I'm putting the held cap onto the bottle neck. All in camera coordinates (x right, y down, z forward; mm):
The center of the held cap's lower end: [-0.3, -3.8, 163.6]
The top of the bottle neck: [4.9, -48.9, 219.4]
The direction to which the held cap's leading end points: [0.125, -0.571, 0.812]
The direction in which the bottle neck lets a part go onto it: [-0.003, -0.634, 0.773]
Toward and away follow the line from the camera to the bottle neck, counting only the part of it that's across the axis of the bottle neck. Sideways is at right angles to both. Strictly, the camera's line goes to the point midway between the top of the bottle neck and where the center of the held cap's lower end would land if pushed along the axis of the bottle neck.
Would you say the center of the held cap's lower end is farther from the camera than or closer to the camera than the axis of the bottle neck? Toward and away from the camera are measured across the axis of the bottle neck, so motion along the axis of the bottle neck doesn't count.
closer
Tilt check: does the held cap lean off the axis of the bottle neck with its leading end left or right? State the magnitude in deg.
7 deg right
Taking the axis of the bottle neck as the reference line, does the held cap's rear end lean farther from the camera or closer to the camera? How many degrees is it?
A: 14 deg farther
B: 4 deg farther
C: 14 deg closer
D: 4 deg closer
D
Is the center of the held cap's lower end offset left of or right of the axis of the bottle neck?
left
